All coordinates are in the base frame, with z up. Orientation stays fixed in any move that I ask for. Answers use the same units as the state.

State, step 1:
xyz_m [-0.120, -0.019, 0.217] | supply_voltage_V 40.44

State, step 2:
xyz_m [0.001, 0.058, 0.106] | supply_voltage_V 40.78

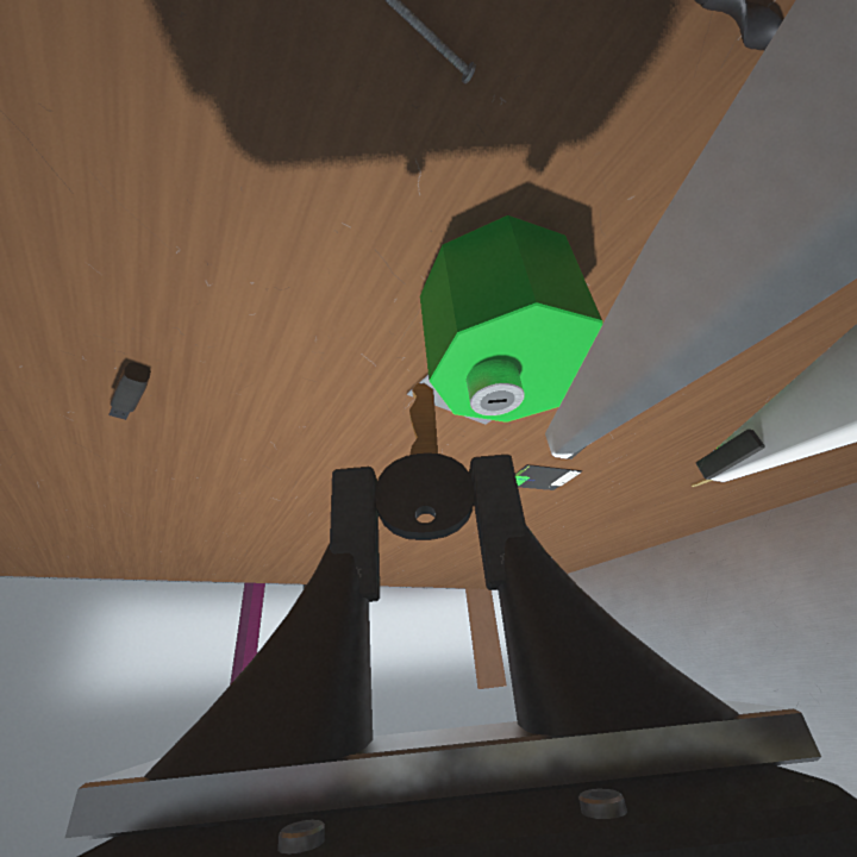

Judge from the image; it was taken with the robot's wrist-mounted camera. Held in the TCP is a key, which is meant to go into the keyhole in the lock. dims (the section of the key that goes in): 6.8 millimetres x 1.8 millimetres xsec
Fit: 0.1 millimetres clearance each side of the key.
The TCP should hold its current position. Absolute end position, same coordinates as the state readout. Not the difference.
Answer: [0.001, 0.058, 0.106]
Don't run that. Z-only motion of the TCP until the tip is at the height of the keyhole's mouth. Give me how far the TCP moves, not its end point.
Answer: [0.000, 0.000, -0.015]
